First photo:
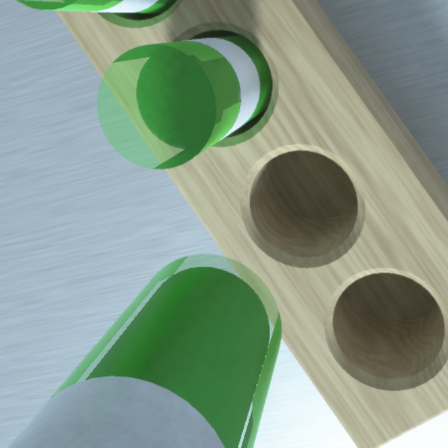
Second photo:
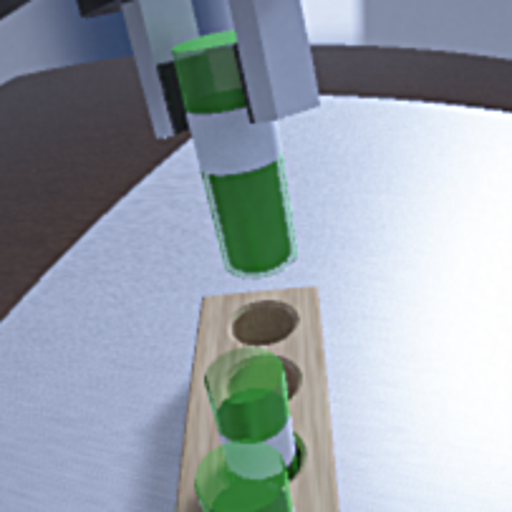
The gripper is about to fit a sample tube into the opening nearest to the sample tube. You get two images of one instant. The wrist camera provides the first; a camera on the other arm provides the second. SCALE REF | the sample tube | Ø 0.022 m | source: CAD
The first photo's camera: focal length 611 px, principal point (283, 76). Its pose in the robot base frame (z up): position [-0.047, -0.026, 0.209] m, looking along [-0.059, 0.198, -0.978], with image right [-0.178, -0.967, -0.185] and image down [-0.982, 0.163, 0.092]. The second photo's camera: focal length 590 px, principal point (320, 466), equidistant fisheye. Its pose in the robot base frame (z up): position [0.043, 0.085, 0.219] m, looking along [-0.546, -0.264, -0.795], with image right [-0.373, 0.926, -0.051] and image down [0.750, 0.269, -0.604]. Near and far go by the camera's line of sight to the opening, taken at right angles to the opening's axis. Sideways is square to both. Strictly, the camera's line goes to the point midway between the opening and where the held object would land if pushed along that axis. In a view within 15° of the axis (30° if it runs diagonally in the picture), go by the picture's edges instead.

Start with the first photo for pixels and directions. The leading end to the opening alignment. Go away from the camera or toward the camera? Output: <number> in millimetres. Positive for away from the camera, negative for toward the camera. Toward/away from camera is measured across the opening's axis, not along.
-4.8
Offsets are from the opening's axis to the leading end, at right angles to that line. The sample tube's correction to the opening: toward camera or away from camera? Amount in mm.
Toward camera, 4.8 mm.
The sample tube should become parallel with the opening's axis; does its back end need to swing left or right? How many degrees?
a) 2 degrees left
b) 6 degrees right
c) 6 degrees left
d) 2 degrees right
a
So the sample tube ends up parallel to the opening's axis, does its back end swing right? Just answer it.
No
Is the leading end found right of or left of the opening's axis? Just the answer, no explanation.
Left
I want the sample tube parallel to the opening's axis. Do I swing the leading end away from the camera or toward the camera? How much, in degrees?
Toward, 2 degrees
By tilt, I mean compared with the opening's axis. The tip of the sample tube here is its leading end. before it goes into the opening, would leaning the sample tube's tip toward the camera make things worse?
no
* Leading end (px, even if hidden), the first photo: (210, 322)
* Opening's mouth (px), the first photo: (301, 206)
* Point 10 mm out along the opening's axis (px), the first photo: (294, 220)
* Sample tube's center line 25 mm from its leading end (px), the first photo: (153, 430)
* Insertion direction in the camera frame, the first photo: [0.18, -0.09, 0.98]
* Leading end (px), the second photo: (261, 260)
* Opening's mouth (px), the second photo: (261, 381)
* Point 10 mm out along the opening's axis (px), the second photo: (258, 361)
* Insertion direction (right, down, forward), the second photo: [0.05, 0.60, 0.80]
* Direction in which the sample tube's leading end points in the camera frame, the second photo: [0.11, 0.61, 0.78]
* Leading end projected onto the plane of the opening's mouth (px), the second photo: (278, 383)
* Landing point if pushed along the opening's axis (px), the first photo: (277, 214)
